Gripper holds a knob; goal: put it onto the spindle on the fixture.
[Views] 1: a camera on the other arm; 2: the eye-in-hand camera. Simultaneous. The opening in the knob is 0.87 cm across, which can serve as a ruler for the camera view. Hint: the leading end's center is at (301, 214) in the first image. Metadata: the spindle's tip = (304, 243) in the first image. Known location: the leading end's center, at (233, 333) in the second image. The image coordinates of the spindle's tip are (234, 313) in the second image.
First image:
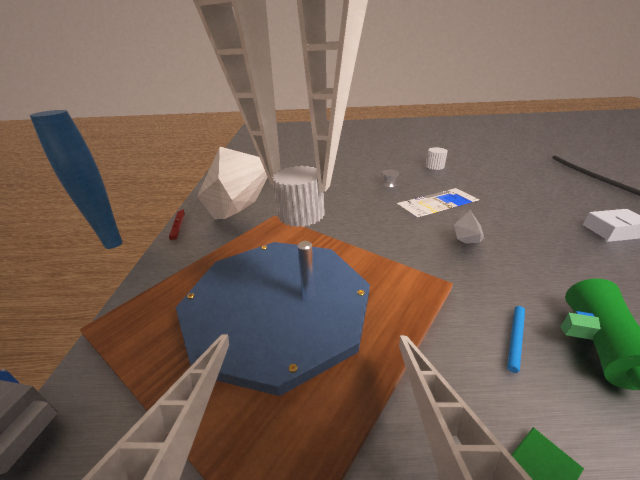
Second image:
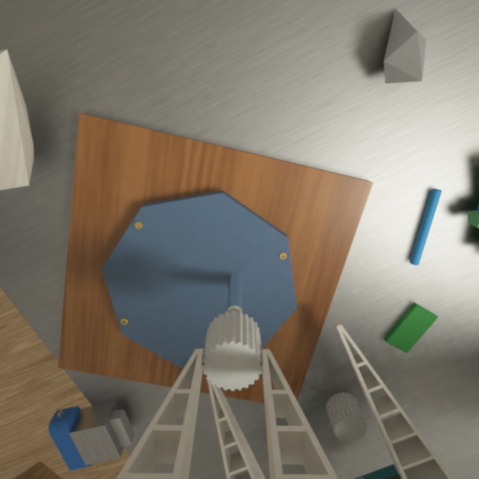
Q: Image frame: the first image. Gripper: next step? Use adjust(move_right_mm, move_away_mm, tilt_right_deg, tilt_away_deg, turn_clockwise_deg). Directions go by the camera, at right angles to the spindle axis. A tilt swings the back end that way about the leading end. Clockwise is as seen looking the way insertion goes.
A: adjust(0.5, -0.5, 2, 1, 0)
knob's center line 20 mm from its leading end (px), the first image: (297, 180)
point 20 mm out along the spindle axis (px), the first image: (302, 213)
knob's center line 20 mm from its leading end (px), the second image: (232, 362)
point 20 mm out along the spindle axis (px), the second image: (234, 335)
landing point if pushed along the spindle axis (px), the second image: (233, 313)
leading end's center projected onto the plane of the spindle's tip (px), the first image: (303, 243)
